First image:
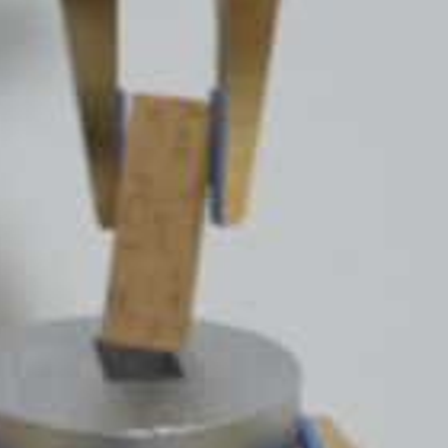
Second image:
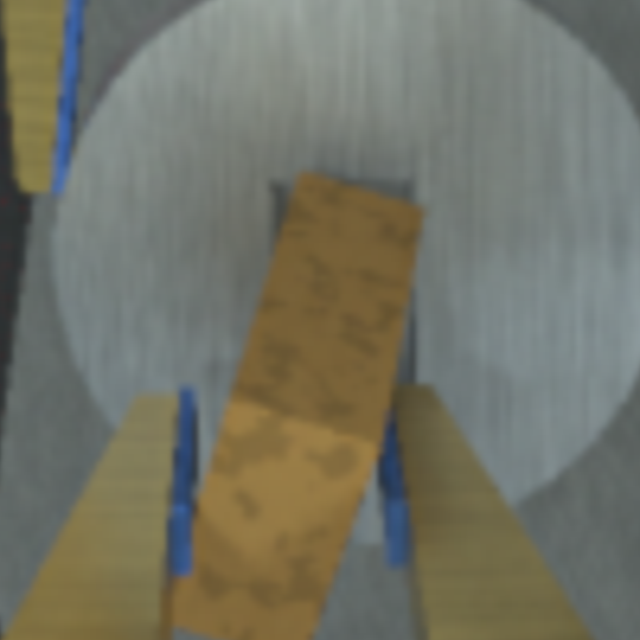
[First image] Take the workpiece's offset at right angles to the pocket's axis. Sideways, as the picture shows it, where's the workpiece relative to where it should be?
Too far right
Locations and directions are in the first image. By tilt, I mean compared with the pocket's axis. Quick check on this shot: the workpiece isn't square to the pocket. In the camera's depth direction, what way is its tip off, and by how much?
Toward the camera, 11°
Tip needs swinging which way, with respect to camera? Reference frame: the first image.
Away from the camera.
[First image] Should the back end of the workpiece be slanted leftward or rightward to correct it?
It should be slanted leftward.
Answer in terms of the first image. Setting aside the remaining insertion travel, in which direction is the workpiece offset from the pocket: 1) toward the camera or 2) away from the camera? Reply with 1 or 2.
1
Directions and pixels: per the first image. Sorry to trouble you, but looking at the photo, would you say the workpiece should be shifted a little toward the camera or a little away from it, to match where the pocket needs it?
away
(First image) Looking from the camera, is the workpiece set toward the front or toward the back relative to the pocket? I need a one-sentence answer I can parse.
It is set toward the front.
